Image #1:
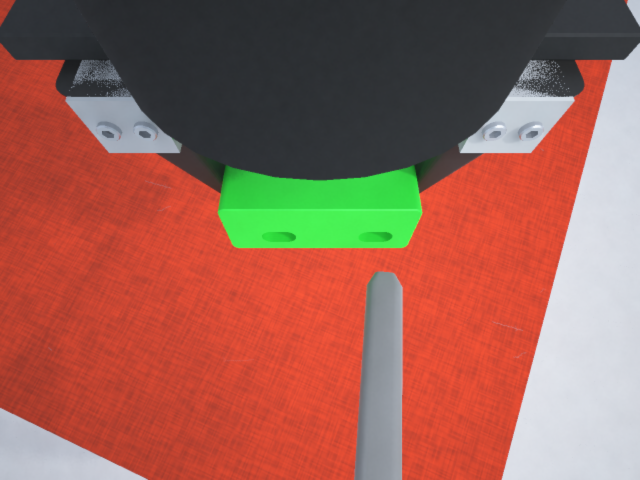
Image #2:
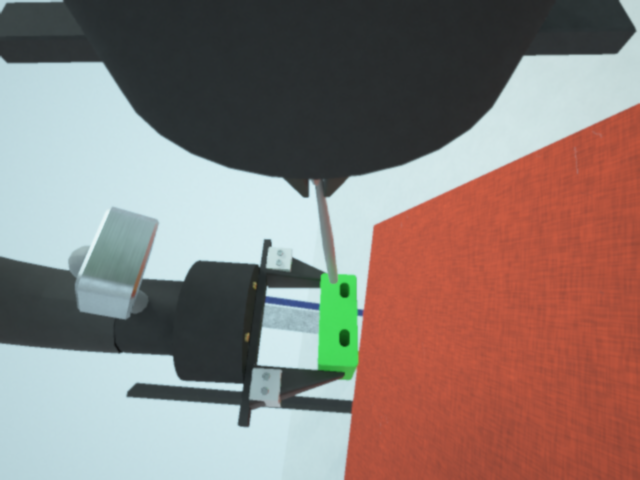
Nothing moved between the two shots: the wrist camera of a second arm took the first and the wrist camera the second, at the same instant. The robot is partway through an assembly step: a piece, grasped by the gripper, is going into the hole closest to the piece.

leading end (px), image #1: [384, 274]
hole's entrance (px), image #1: [375, 237]
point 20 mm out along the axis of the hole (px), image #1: [380, 294]
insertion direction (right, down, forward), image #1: [0.00, -0.88, 0.48]
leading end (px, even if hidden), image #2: [333, 278]
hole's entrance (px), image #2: [344, 290]
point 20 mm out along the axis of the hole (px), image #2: [346, 277]
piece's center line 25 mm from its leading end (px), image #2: [331, 264]
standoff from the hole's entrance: 16.8 mm
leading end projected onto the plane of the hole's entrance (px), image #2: [332, 289]
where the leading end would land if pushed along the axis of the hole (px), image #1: [380, 224]
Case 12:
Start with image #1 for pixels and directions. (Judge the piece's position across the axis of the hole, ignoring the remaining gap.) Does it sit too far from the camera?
No.
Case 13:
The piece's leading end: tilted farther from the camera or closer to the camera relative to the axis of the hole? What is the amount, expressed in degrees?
6° farther
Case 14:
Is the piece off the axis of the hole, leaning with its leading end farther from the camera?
yes
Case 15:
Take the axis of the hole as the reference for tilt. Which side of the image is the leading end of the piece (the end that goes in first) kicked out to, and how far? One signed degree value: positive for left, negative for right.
-6°
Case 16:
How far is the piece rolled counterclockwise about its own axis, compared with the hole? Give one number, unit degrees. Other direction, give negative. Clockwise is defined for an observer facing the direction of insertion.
3
